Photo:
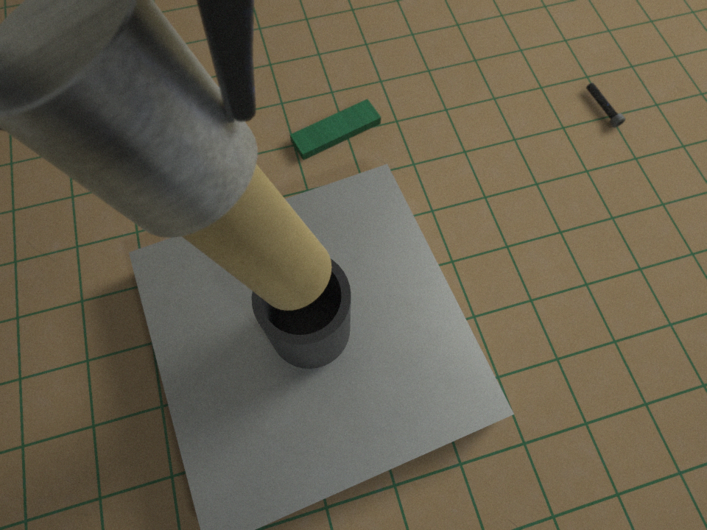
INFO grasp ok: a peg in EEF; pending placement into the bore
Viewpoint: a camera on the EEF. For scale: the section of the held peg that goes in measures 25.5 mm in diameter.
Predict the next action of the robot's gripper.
Swing the peg's tail end 17 deg to the right and 10 deg nearer to the camera, pivoting on its bottom. Then push it straight in.

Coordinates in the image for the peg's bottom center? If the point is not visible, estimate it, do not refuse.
(294, 273)

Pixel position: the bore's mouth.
(301, 295)

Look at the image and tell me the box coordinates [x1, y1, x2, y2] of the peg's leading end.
[260, 239, 331, 310]

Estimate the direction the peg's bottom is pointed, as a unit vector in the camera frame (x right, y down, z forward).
[0.32, 0.42, 0.85]

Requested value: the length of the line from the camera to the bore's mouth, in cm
18.2 cm

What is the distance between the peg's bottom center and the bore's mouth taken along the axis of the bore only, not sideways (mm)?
22.8 mm

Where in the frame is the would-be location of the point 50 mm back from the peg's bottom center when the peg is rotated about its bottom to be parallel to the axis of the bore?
(273, 195)

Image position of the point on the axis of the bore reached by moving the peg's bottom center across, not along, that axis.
(295, 273)

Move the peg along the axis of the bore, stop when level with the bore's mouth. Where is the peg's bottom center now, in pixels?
(300, 295)

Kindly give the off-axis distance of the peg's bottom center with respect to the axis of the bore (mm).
0.2 mm

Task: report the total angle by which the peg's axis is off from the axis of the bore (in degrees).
20 deg
